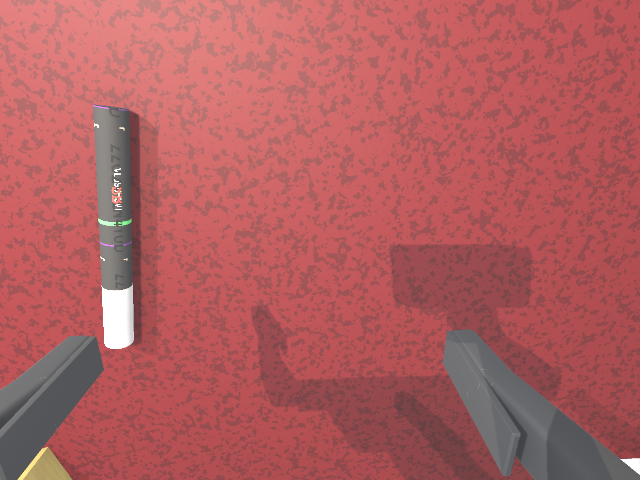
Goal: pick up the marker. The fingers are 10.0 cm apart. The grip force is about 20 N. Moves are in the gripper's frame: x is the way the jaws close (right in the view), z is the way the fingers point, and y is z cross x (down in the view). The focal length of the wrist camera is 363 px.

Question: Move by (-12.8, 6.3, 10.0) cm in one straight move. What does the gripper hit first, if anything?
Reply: Nothing

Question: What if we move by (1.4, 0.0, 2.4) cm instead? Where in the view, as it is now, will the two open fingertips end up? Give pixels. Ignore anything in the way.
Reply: (177, 308) and (457, 304)

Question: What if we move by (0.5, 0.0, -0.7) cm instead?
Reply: (105, 368) and (470, 361)

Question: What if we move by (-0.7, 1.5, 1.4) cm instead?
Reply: (110, 363) and (404, 358)

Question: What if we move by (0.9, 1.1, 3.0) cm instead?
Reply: (174, 327) and (436, 323)
